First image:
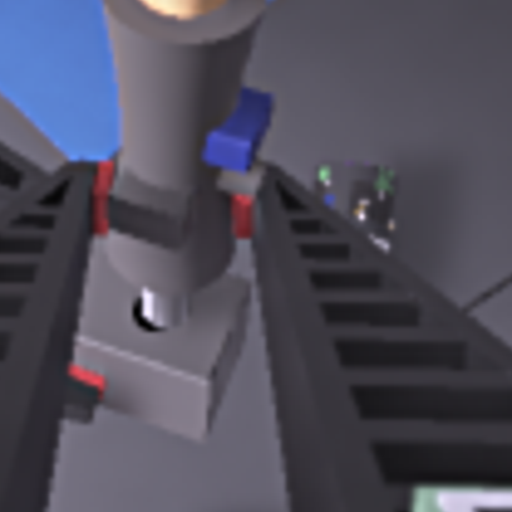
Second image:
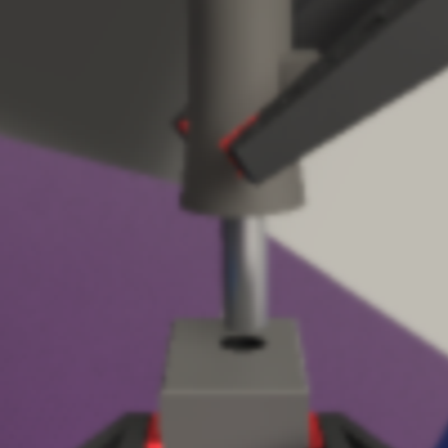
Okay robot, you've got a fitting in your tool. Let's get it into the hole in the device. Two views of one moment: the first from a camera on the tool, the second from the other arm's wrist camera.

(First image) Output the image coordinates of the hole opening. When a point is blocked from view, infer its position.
(155, 312)
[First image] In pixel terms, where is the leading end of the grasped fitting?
(167, 311)
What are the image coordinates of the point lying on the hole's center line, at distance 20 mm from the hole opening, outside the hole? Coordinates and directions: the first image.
(156, 232)
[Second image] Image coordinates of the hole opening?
(242, 343)
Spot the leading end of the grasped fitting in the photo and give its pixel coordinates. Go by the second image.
(245, 326)
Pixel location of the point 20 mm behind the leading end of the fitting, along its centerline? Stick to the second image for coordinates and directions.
(242, 182)
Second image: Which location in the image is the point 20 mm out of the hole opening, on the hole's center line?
(243, 199)
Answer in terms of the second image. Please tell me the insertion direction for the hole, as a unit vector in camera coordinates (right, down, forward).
[0.00, 0.91, 0.41]
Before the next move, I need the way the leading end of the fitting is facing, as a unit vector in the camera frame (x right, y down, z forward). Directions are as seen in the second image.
[0.03, 0.91, 0.41]
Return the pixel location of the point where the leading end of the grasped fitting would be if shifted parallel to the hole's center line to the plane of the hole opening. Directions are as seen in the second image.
(245, 338)
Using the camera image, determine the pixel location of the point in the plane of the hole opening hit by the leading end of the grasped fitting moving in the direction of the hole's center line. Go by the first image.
(166, 318)
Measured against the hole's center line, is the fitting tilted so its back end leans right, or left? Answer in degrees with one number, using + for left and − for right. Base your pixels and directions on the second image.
1
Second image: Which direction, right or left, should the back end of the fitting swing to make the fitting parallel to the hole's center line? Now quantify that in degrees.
Right, 1 deg
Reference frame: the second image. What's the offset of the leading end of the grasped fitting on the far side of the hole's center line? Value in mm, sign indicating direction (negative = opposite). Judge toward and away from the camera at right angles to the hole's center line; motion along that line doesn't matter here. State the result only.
1.8
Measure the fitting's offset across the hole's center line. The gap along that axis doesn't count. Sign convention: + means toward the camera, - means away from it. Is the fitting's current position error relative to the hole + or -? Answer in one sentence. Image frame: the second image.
The error is -.
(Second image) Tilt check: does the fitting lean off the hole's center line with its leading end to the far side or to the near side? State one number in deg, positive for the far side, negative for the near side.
0
